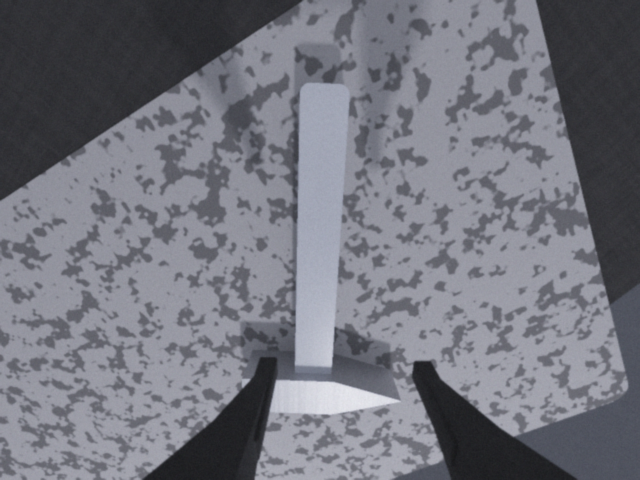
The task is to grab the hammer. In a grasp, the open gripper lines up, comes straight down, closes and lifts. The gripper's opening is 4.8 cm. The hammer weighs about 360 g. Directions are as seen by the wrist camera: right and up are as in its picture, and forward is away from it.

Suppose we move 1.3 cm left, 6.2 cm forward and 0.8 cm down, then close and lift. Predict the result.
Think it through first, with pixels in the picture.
Open fingertips: (273, 327) and (352, 329)
Their height above the table: 0.8 cm
Way in: clear.
The fingers overlap it by 1.0 cm from their tips.
Width at the pads: 2.0 cm
Once gripped, the pads press on it head-on.
Weight: about 360 g
Center of mass: (308, 369), 2.7 cm horizontally from the middle of where it's gripped
The pads can hold that.
Answer: It's held firmly, and lifts cleanly.

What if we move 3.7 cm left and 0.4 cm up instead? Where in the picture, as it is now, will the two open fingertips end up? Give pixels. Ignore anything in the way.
(173, 355) and (307, 358)

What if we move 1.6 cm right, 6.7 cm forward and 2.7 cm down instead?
(322, 355) and (398, 356)

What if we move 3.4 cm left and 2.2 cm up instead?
(183, 304) and (317, 307)
